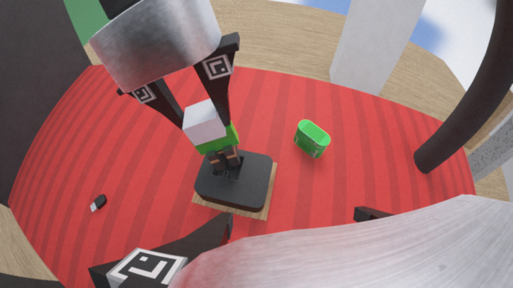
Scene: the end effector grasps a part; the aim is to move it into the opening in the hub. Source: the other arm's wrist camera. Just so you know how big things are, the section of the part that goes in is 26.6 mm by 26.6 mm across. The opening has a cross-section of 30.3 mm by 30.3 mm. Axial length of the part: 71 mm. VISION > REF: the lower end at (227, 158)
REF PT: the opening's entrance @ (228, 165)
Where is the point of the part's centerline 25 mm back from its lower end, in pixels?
(219, 144)

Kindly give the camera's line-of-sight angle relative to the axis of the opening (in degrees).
26

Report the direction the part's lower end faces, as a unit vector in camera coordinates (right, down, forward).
[0.23, 0.60, 0.77]

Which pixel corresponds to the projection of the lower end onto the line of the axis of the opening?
(227, 160)

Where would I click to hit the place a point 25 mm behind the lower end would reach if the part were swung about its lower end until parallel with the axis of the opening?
(225, 146)

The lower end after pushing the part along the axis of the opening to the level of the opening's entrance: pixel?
(229, 163)

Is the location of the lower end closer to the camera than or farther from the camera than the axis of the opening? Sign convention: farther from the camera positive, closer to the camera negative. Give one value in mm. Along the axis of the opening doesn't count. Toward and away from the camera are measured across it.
3

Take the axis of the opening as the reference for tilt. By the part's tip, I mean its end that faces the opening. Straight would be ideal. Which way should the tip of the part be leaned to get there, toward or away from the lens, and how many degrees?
Away from the lens, 10°

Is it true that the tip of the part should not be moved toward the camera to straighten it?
Yes

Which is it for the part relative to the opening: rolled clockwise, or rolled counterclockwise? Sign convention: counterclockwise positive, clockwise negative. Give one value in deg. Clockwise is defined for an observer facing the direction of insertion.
24

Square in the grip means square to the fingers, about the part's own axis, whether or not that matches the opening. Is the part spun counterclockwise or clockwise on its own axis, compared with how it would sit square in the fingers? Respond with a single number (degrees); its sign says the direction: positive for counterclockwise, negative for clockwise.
8
